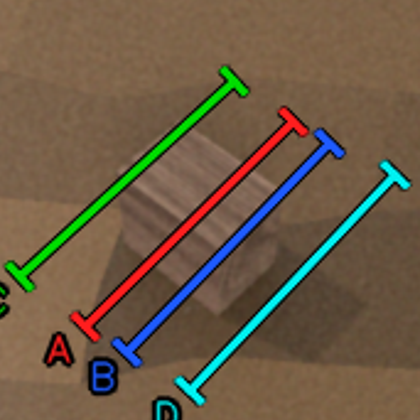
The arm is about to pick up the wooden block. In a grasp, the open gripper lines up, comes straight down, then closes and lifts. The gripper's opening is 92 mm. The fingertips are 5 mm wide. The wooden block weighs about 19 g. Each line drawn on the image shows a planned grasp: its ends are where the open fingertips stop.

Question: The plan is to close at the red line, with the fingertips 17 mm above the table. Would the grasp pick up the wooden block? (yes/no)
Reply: yes
